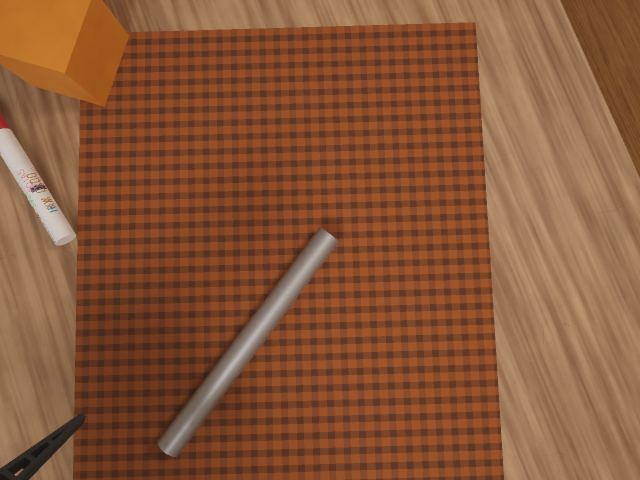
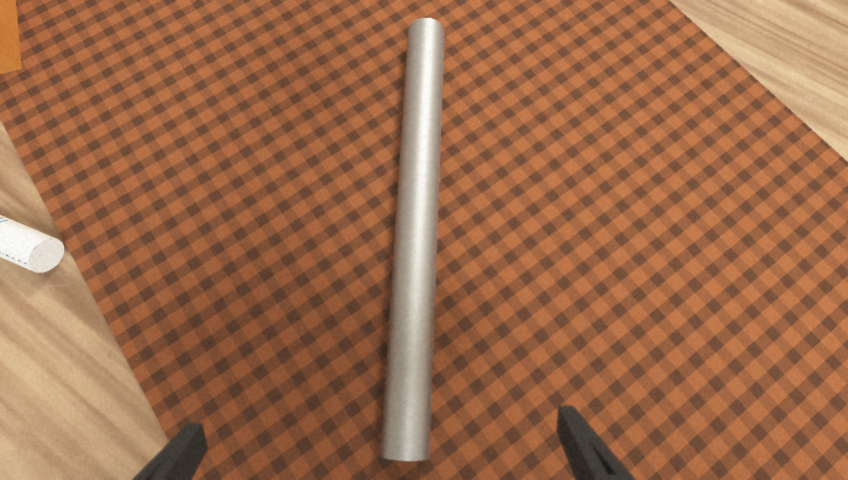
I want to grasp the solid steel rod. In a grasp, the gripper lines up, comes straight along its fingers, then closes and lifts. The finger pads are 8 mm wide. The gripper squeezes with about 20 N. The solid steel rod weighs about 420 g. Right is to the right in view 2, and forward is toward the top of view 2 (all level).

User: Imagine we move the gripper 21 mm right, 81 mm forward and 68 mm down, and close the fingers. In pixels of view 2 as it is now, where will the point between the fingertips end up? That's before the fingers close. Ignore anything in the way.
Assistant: (448, 214)

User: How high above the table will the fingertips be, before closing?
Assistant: 12 mm

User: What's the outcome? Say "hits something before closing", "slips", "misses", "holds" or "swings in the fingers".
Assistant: holds
